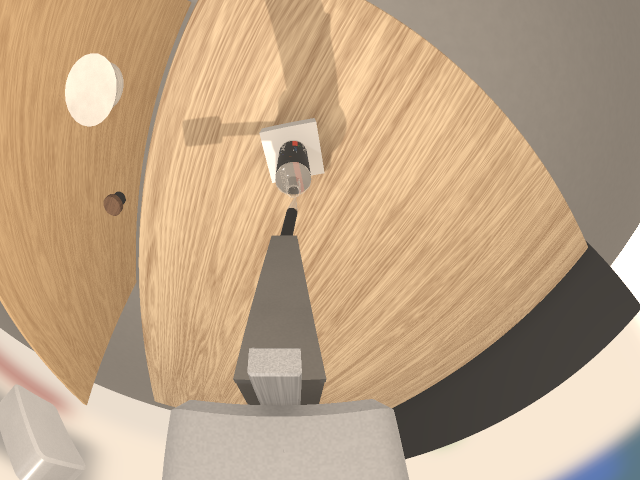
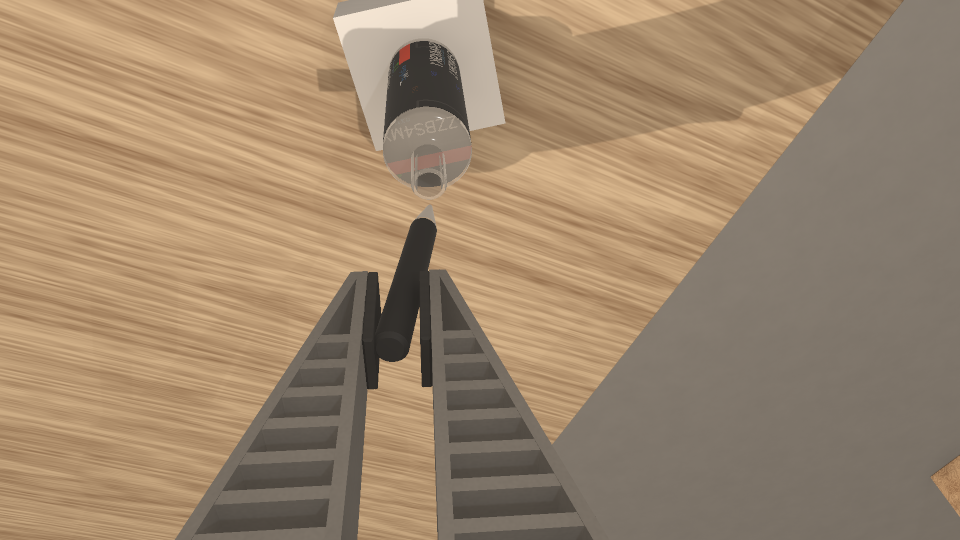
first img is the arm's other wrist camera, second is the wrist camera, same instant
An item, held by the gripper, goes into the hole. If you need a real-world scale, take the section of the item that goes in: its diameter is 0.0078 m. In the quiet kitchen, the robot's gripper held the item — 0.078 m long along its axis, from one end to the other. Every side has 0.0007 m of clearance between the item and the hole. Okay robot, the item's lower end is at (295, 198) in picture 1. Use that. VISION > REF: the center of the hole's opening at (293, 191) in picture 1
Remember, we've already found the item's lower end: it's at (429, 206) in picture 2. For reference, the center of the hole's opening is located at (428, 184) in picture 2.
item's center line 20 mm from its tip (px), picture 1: (291, 214)

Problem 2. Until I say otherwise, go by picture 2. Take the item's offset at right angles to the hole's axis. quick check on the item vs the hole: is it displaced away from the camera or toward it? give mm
away from the camera, 1 mm

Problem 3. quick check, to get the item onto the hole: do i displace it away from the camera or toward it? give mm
toward the camera, 1 mm
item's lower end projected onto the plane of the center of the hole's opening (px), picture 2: (429, 188)
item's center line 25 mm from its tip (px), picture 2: (420, 241)

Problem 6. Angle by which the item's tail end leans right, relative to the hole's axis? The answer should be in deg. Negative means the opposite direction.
-7.2

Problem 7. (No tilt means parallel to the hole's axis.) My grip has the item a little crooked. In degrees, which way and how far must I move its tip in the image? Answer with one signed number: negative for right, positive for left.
7.2°

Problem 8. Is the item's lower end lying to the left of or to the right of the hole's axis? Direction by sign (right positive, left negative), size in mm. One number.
0

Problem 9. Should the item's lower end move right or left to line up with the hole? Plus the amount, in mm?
0 mm
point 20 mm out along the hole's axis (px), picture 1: (293, 203)
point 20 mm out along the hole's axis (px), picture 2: (430, 217)
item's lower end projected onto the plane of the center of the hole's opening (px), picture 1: (295, 191)

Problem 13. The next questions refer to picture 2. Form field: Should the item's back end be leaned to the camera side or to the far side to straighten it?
The back end should be leaned 8.7° to the far side.

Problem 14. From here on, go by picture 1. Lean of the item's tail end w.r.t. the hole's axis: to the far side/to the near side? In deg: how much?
7.1 degrees to the far side

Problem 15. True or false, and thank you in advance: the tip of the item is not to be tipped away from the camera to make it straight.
False
